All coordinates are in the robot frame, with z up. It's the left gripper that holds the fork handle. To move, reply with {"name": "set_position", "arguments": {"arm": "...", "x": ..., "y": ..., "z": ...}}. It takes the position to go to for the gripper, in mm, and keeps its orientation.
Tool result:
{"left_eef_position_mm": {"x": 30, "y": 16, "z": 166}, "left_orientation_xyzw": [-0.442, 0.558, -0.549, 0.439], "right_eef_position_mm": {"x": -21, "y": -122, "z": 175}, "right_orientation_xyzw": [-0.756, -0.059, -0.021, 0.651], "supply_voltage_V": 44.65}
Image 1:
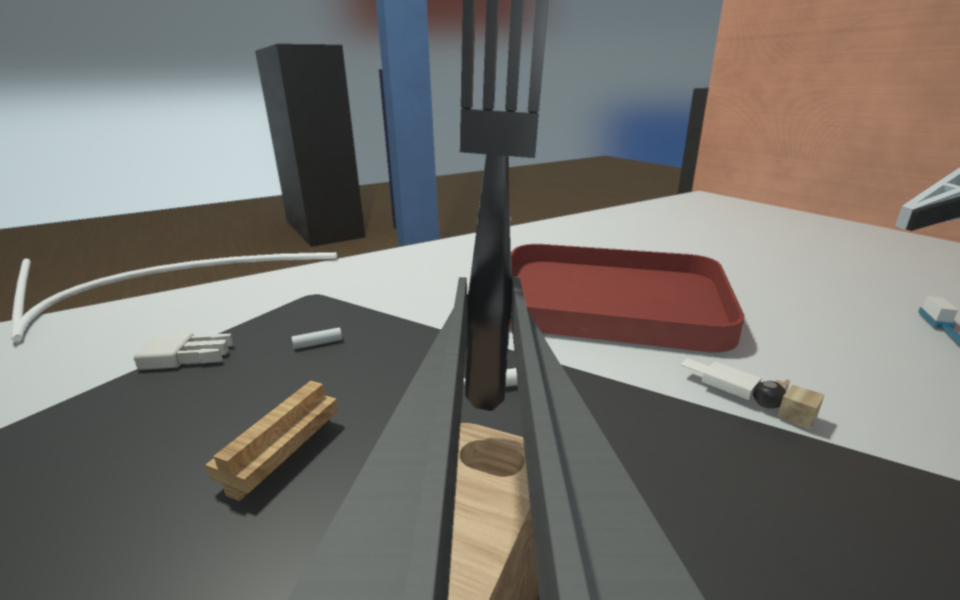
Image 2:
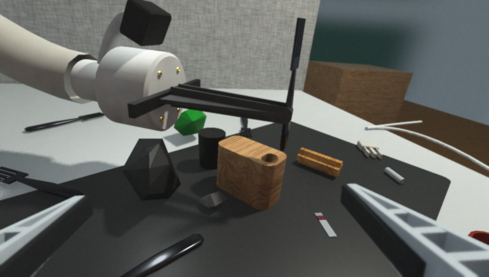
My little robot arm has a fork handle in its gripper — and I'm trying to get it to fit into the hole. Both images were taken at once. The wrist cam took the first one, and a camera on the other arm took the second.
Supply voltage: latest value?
44.65 V
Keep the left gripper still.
{"name": "set_position", "arguments": {"arm": "left", "x": 30, "y": 16, "z": 166}}
